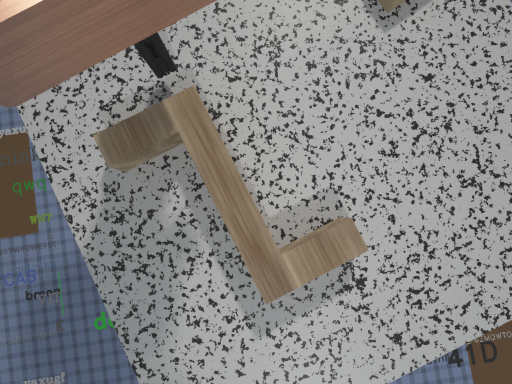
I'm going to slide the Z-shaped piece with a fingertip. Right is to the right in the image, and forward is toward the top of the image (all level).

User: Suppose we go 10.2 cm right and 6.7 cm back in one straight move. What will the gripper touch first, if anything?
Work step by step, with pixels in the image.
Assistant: Path of the gripper's tip: [162, 64] to [317, 165]
Height above the table: 1.4 cm to 1.4 cm
After 2.2 cm, a finger hits the Z-shaped piece at [195, 92].
Answer: The Z-shaped piece
